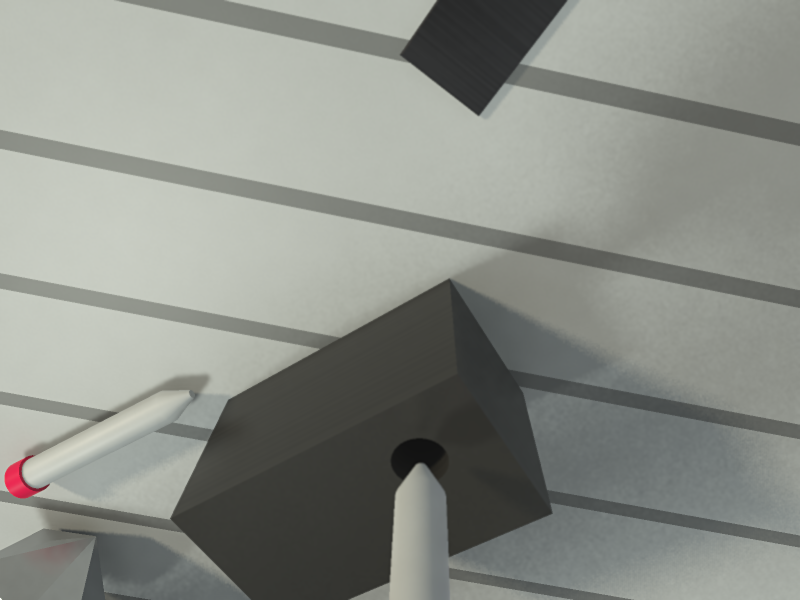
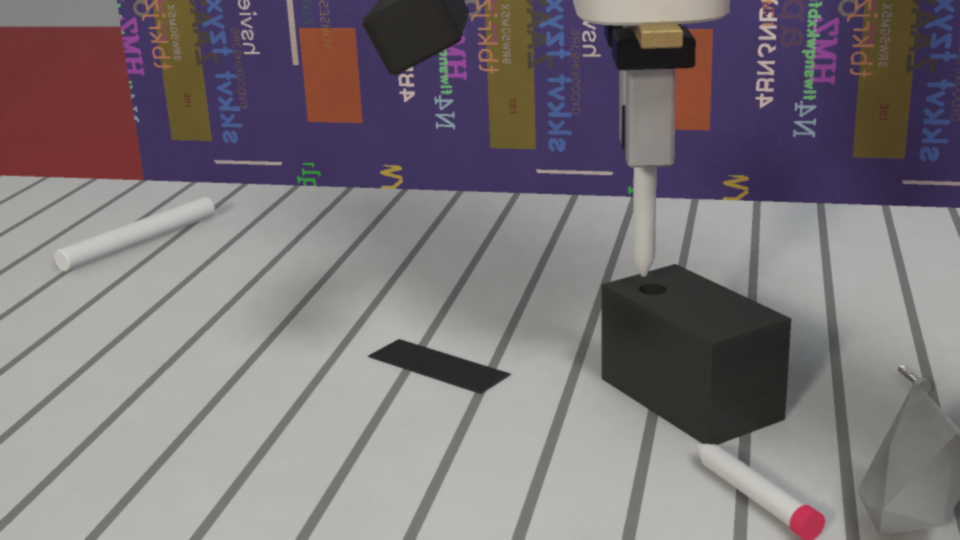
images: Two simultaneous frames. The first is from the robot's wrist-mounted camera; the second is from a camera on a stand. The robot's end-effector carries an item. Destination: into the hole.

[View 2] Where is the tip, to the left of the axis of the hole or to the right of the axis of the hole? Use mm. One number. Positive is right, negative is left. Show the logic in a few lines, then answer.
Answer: Tip at x=643, y=275, hole at x=652, y=289
Gap along the axis ≈ 6.2 mm
Pushed straight in, it lands at x=643, y=289
Its miss has a component of 8.9 px left
Scale that way ≈ 2.43 px/mm
Offset = 8.9 / 2.43 = 3.7 mm
Final answer: -3.7
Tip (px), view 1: x=420, y=467
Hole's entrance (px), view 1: x=419, y=461
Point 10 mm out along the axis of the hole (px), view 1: x=419, y=497
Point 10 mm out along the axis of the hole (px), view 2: x=652, y=266
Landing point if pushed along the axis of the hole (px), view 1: x=421, y=447
